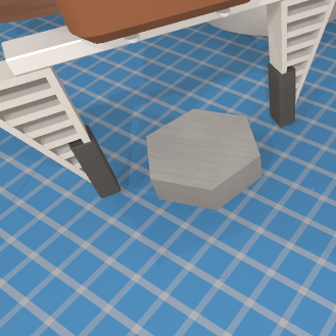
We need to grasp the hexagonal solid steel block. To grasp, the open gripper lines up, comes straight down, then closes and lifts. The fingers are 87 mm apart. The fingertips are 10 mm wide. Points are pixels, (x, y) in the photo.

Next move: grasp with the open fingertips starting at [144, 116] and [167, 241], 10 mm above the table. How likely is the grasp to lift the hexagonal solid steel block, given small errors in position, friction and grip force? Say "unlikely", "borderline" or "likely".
borderline
